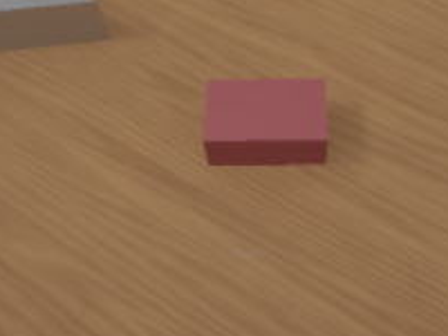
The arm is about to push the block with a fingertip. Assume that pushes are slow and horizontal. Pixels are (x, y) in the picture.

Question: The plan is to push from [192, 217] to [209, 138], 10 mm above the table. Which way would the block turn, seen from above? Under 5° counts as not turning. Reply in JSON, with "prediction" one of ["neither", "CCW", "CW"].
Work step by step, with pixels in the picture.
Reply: In the picture, it goes mostly up.
The center of mass is at [266, 122].
The push's line passes left of the center of mass.
Pushing up, left of the center of mass, turns it clockwise.
Answer: {"prediction": "CW"}
